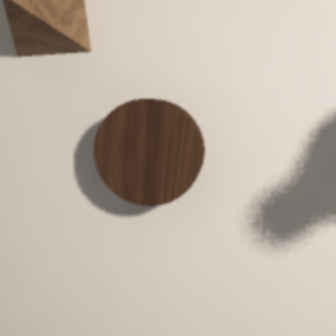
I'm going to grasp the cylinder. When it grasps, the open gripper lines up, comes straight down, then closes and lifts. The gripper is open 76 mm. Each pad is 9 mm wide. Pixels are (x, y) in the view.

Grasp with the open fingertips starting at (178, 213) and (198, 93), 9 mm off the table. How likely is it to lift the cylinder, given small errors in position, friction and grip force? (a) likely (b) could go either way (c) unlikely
b
